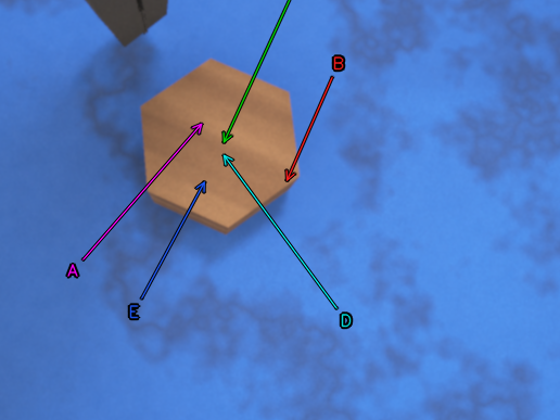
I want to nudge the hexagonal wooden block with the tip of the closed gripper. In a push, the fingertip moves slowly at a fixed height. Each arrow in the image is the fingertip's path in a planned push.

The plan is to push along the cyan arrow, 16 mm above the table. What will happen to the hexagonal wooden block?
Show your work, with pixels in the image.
The push goes from (336, 308) to (224, 155).
In the image, it goes mostly up.
The center of mass is at (218, 149).
The push's line passes through the center of mass.
Pushing up, through the center of mass, slides it with almost no turn.
Answer: It slides along with almost no turn.
